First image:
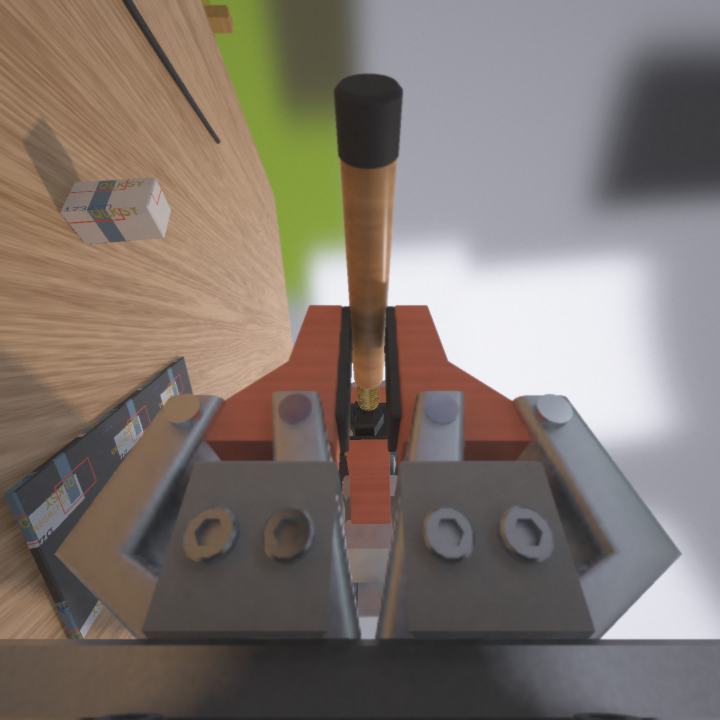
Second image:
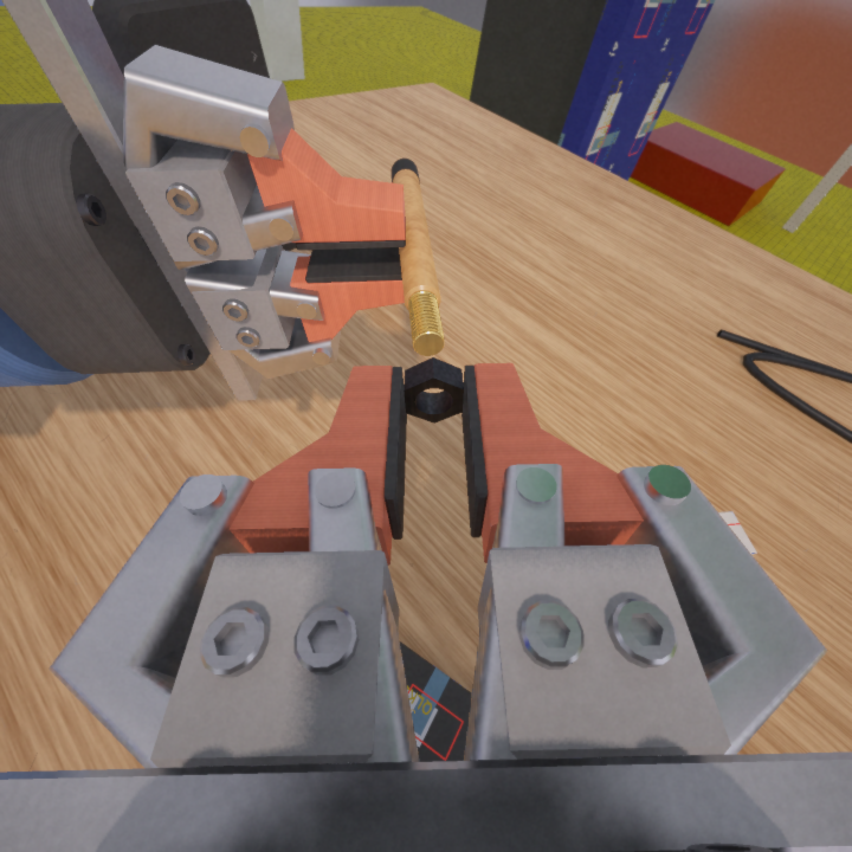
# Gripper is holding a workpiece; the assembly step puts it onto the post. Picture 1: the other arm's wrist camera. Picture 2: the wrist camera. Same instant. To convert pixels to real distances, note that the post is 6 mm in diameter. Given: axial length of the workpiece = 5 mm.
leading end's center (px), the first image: [364, 414]
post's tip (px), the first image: [368, 401]
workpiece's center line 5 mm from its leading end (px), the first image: [365, 422]
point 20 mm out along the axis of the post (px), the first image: [368, 431]
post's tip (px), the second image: [428, 345]
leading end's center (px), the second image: [433, 380]
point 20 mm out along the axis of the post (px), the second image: [441, 433]
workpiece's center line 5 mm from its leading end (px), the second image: [434, 401]
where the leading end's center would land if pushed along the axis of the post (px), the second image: [429, 349]
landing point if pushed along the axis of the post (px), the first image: [364, 401]
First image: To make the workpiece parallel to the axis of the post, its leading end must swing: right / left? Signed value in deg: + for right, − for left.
2
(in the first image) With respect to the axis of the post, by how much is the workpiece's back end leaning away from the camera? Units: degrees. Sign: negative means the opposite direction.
-5
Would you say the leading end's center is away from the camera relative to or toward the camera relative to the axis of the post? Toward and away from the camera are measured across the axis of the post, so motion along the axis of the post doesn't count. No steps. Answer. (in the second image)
away
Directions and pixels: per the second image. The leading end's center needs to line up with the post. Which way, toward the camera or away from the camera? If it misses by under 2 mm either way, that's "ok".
ok
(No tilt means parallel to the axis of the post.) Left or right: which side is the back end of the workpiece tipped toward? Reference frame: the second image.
Left
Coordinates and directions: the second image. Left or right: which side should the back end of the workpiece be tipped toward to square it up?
Right
